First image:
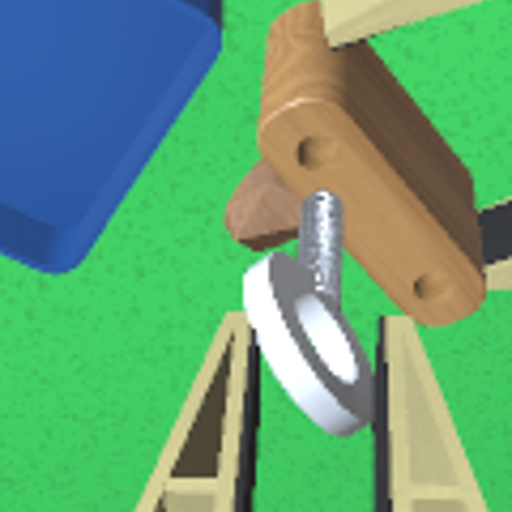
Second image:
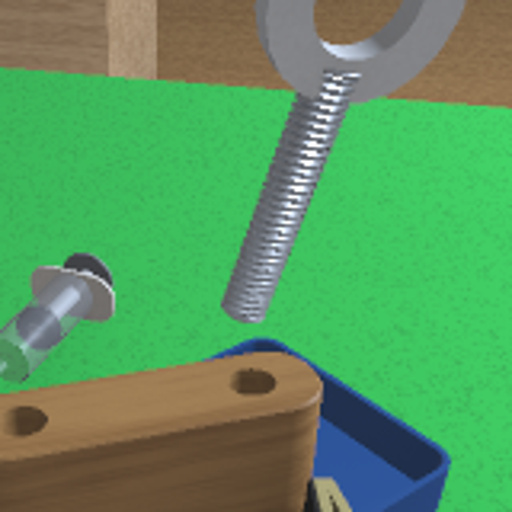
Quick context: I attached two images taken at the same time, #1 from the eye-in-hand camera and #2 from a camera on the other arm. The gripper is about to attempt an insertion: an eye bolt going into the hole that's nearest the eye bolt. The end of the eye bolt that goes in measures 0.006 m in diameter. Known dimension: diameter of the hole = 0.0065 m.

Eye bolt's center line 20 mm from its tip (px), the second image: x=297, y=164
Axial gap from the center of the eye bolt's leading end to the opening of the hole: 11 mm

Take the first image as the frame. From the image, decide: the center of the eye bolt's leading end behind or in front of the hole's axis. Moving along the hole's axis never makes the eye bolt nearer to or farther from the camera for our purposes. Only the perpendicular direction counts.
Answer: Behind

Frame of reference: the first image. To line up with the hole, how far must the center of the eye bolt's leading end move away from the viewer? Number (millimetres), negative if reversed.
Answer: -2
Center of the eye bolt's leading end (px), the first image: x=323, y=209
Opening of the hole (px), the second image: x=251, y=382
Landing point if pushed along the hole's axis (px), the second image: x=238, y=382
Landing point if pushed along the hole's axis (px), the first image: x=324, y=163
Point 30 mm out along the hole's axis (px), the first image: x=314, y=293

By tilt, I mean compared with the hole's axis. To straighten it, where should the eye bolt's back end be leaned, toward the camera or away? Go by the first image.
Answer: It should be leaned away from the camera.

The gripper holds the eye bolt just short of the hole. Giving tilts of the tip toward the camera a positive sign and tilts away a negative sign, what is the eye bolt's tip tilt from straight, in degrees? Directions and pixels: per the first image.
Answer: -15°
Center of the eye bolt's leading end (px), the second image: x=242, y=310
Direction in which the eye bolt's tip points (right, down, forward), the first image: [0.05, -0.41, 0.91]
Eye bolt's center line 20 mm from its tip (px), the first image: x=318, y=271
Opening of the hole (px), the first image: x=318, y=153
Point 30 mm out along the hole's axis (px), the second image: x=266, y=161

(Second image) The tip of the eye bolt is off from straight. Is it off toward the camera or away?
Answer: away

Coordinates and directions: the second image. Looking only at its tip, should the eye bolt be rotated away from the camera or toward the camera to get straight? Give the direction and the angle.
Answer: Toward the camera, 3°
